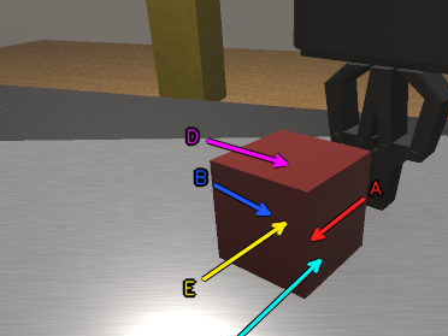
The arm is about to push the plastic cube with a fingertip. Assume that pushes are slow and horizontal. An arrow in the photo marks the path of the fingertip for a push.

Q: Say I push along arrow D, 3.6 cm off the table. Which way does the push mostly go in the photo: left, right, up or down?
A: right

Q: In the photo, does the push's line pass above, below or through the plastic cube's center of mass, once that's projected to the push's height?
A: Above it

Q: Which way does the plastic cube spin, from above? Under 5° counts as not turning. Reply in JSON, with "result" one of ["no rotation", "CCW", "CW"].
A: {"result": "CW"}
